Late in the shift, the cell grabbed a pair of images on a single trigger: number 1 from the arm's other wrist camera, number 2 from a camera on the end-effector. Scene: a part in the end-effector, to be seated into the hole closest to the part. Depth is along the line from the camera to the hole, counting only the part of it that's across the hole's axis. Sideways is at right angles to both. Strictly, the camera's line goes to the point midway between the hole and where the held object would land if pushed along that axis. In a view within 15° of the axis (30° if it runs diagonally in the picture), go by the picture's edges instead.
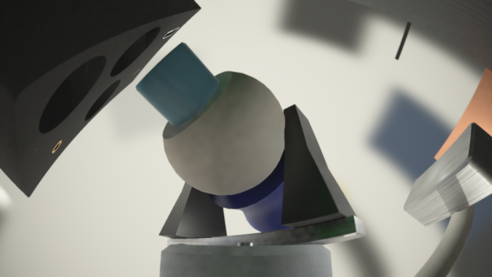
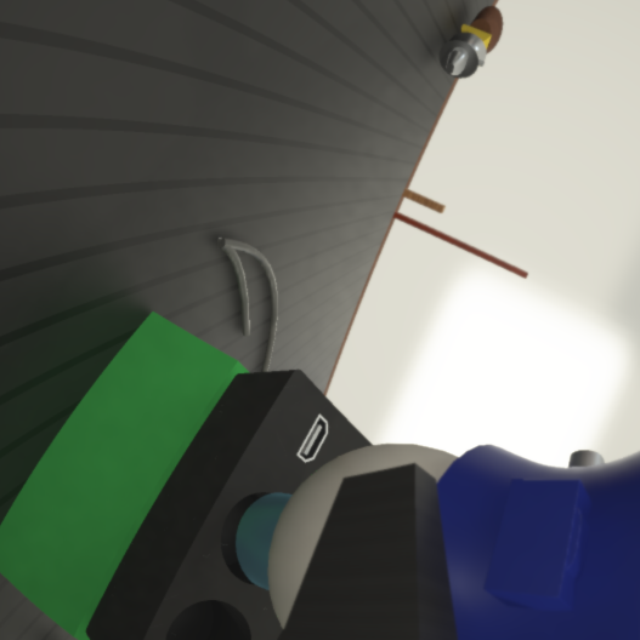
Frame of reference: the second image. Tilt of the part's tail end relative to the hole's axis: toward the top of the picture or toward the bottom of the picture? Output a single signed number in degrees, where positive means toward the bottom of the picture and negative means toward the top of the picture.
-2

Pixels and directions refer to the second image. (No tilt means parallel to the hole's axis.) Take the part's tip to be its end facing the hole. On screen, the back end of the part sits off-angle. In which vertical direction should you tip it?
Down

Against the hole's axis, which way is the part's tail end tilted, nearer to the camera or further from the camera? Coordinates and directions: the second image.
Further

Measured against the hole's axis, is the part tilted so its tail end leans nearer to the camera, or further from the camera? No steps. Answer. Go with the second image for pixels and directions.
Further

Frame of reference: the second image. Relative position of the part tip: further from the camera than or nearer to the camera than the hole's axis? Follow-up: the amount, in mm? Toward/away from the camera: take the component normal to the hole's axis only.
Nearer, 4.1 mm

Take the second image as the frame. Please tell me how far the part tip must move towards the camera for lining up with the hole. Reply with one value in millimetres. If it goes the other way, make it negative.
-4.1
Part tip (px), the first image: (158, 63)
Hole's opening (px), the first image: (135, 51)
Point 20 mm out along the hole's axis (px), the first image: (166, 84)
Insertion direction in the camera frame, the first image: [-0.61, -0.64, -0.46]
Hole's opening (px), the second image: (262, 539)
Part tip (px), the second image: (274, 540)
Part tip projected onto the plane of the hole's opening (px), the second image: (252, 532)
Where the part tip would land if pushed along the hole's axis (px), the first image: (140, 45)

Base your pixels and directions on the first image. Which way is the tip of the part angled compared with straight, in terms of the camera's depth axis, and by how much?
Toward the camera, 3°

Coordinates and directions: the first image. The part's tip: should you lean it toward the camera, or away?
away
